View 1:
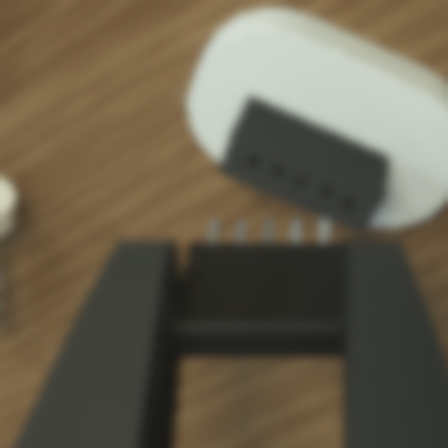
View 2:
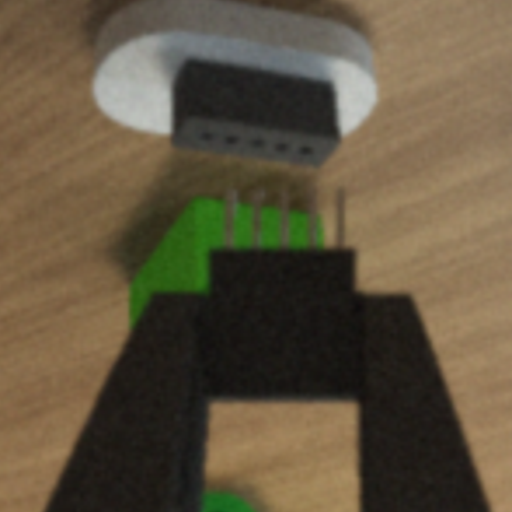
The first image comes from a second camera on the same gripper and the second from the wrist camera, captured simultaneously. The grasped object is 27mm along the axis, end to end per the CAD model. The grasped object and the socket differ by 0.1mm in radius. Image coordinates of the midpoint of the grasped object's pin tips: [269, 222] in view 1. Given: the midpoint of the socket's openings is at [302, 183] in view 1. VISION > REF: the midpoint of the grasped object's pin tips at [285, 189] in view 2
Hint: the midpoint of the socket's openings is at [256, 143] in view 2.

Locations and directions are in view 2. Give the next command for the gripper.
Swing the grasped object's rear end 5° right and 7° to the near side, pivoting on its tip. Twist it 25° clockwise, as seen from its rear end. Move the grasped object 3.3 mm left and 1.1 mm to the far side. Then guide it straight in.

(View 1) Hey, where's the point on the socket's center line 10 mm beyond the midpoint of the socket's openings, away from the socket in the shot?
[292, 228]

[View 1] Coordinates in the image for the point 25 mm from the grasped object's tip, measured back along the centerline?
[258, 333]

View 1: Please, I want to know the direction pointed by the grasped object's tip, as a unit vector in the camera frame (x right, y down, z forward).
[0.00, -0.48, 0.88]

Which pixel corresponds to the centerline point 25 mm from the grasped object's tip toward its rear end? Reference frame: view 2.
[281, 384]

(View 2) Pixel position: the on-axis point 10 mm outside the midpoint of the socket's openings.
[260, 211]

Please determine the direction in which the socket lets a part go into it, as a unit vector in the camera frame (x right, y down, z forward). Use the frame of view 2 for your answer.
[-0.09, -0.91, 0.41]

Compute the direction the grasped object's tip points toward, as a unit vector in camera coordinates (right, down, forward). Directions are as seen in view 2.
[0.00, -0.95, 0.30]

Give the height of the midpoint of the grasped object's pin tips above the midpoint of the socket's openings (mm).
7.7 mm

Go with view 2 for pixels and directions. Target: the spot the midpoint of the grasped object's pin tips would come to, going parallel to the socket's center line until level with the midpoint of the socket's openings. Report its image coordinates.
[281, 137]

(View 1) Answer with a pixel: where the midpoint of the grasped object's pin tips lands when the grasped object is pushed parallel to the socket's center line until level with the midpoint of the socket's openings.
[277, 188]

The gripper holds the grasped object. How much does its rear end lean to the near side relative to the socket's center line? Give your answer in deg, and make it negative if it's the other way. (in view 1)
8

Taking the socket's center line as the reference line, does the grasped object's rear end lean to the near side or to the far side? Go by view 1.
Near side
